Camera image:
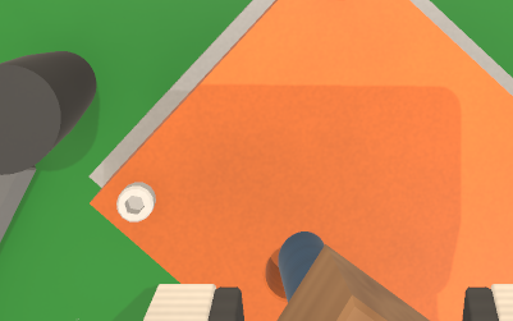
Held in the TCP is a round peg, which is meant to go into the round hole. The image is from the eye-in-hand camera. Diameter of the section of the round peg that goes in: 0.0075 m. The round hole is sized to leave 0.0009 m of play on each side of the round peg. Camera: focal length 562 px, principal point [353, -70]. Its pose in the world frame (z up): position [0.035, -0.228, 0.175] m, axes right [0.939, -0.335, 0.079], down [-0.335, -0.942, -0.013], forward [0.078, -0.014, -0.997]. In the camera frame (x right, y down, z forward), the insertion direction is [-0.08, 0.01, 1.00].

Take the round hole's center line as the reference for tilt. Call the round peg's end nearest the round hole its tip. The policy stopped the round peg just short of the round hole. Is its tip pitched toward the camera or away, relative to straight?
Its tip is pitched away from the camera.
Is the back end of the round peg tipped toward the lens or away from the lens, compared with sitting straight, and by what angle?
Toward the lens, 10°
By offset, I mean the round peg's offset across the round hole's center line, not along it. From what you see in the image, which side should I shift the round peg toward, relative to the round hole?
The left
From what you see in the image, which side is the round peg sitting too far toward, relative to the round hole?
The right
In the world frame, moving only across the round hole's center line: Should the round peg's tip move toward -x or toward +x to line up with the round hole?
-x
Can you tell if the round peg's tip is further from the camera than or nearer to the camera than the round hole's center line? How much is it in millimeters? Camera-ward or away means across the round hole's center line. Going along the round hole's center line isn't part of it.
nearer, 8 mm
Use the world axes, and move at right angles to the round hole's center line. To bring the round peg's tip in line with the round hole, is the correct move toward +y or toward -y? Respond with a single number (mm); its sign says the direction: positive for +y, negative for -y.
-7
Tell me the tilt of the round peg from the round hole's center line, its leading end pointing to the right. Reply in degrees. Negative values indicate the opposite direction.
-8
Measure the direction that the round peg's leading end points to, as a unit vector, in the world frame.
[-0.20, -0.11, -0.97]
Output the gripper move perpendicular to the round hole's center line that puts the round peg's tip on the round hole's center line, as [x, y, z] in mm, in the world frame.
[-4.2, -6.8, 0.0]
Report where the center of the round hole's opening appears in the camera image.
[293, 272]
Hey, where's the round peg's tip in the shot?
[302, 258]
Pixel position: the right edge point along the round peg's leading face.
[326, 256]
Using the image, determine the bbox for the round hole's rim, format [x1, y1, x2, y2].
[265, 245, 320, 300]
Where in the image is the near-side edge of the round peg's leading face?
[302, 231]
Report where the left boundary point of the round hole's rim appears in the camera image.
[265, 273]
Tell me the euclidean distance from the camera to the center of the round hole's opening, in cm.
11.2 cm
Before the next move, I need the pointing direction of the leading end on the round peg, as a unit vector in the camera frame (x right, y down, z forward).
[-0.23, 0.19, 0.96]
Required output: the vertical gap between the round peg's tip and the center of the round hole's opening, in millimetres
10 mm
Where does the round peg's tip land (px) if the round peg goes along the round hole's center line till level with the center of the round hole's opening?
[303, 226]
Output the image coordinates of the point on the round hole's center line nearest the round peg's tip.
[291, 310]
